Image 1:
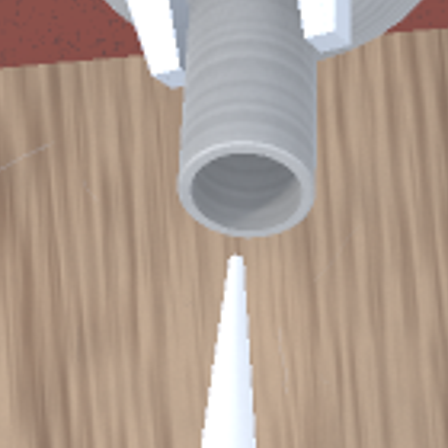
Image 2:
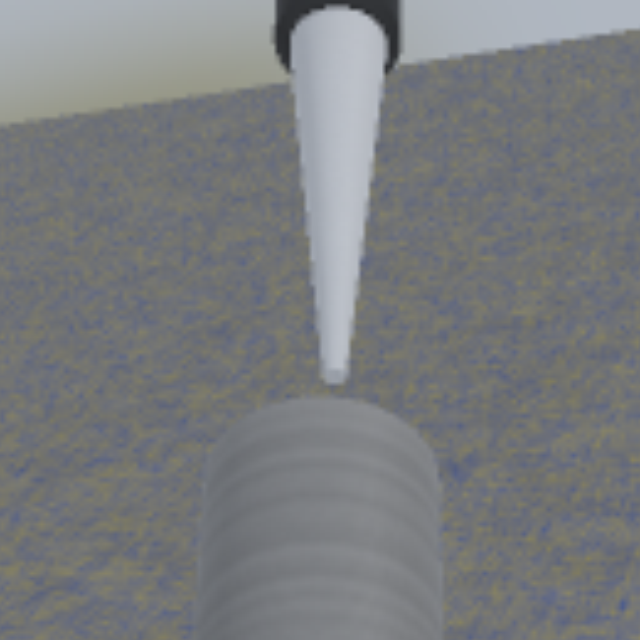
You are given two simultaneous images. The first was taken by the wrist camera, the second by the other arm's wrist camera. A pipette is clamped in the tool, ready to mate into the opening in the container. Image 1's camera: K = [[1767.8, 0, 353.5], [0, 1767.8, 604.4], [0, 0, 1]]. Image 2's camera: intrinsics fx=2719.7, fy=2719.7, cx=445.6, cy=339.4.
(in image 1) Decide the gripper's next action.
It's lined up and straight, so push it straight in.
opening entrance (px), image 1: [246, 193]
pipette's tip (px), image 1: [236, 259]
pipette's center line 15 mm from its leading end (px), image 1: [232, 352]
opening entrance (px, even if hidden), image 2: [321, 478]
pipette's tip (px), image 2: [334, 376]
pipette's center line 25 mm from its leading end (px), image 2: [336, 181]
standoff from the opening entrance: 11 mm
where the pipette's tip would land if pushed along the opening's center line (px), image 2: [333, 476]
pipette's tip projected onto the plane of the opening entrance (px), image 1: [239, 193]
